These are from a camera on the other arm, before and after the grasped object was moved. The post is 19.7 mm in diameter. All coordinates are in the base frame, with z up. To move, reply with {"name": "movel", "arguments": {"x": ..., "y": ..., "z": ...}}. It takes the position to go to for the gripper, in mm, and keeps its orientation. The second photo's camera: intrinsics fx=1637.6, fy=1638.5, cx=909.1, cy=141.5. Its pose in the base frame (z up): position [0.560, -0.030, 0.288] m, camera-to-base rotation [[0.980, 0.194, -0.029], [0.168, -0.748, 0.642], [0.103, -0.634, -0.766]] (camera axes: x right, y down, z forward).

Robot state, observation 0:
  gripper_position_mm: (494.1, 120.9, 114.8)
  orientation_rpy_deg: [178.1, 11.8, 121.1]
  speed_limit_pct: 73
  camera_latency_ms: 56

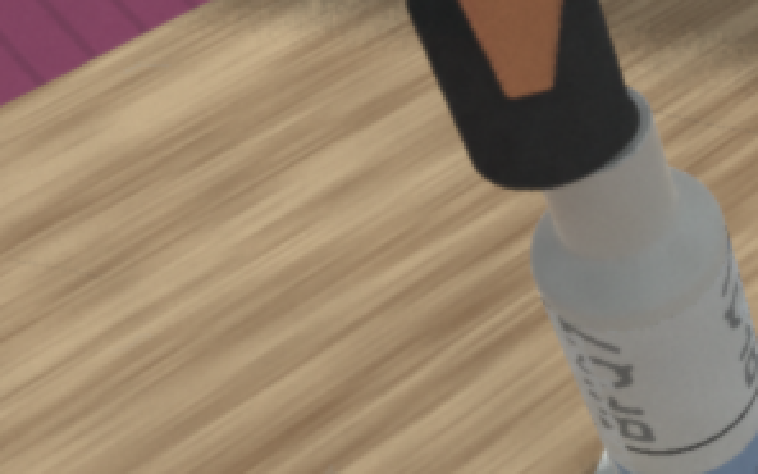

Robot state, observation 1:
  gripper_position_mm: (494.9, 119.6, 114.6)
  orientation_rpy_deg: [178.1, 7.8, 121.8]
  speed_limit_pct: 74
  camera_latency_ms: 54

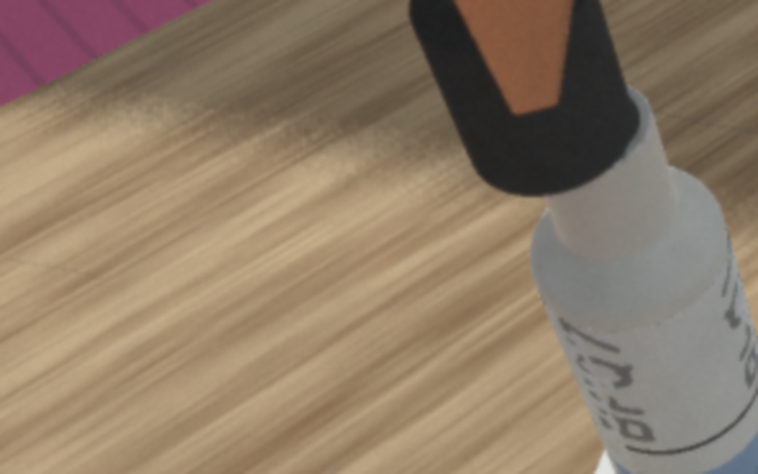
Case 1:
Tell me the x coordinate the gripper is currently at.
494.9

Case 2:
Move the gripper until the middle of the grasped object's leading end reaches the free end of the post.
{"name": "movel", "arguments": {"x": 499.5, "y": 122.2, "z": 115.0}}

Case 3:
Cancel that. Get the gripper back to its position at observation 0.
{"name": "movel", "arguments": {"x": 494.1, "y": 120.9, "z": 114.8}}

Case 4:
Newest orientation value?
[178.1, 7.8, 121.8]
